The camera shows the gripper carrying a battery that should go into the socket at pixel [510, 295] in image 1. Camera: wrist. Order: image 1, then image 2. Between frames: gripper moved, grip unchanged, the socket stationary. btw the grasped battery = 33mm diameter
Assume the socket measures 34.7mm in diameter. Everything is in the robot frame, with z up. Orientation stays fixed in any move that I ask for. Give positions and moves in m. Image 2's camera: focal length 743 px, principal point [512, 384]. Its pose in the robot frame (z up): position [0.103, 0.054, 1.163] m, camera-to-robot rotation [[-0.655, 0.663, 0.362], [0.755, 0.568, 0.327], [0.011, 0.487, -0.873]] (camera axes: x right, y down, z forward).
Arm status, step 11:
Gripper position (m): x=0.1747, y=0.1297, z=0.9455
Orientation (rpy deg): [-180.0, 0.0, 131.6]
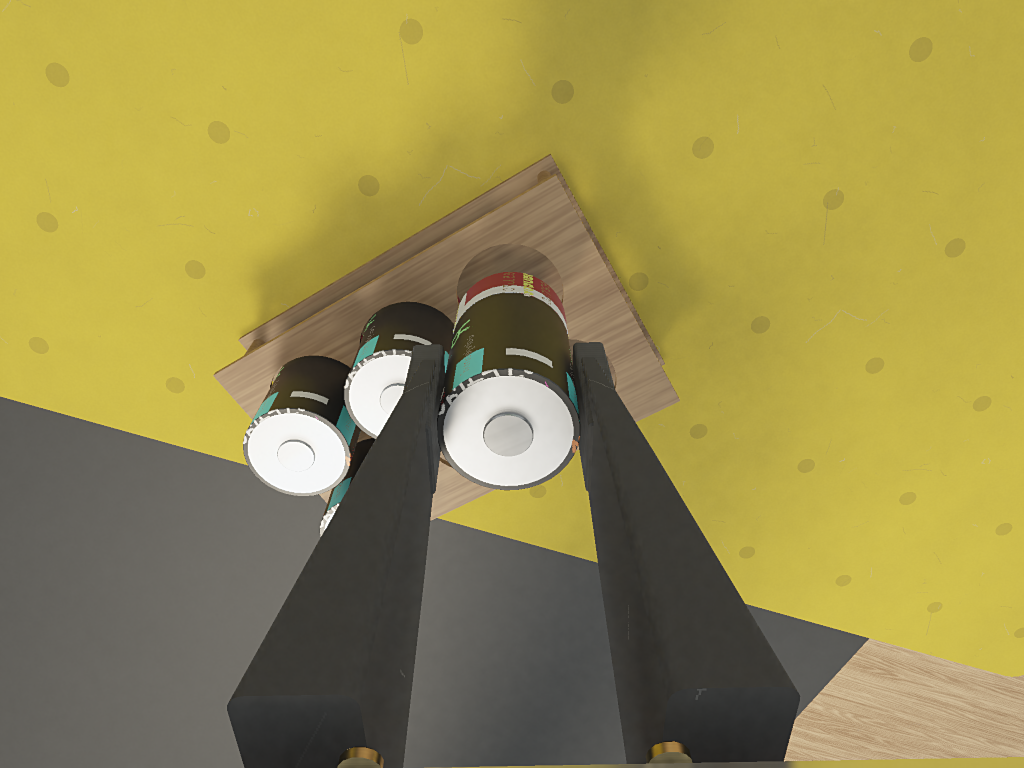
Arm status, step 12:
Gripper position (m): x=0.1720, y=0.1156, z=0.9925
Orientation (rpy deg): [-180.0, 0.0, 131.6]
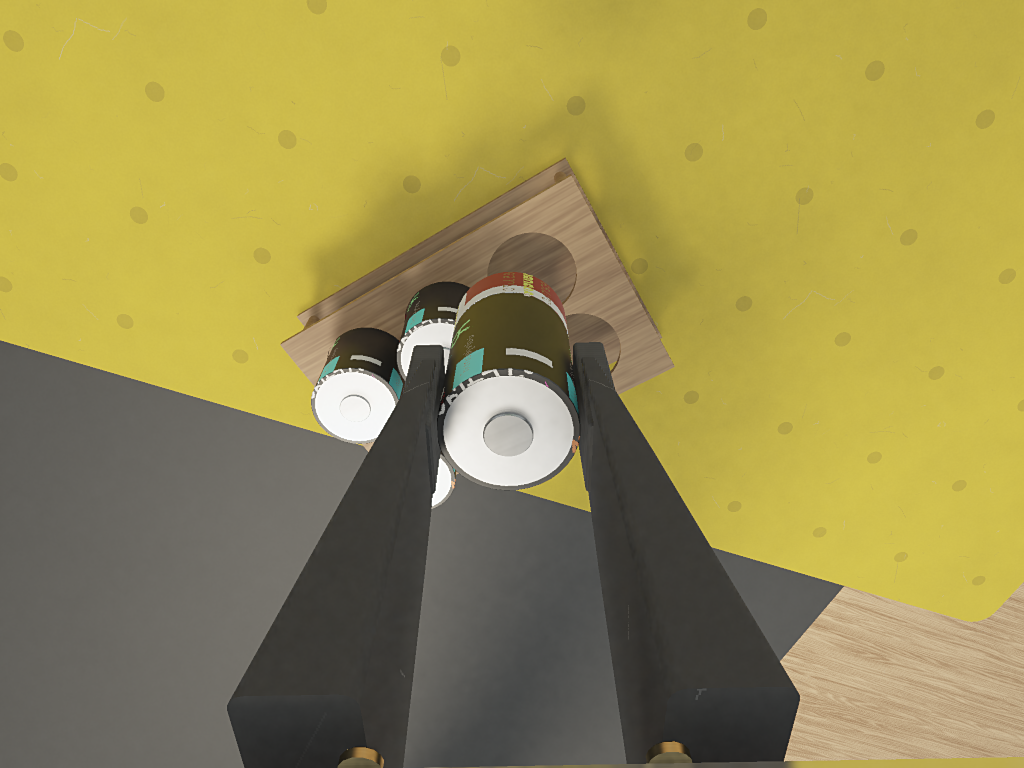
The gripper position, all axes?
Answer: x=0.1720, y=0.1156, z=0.9925
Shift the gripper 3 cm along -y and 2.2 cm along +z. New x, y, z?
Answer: x=0.1720, y=0.0856, z=1.0145
